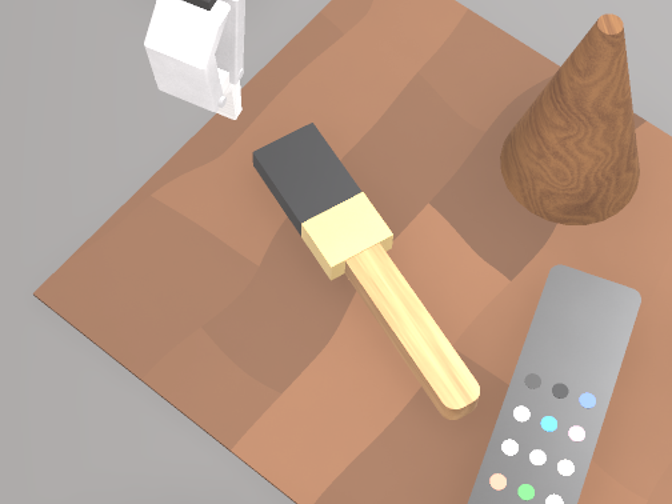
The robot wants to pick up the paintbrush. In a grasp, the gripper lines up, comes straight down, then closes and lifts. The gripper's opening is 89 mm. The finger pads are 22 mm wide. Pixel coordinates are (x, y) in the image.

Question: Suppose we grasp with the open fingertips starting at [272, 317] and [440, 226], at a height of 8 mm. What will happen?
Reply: It's held firmly, and lifts cleanly.
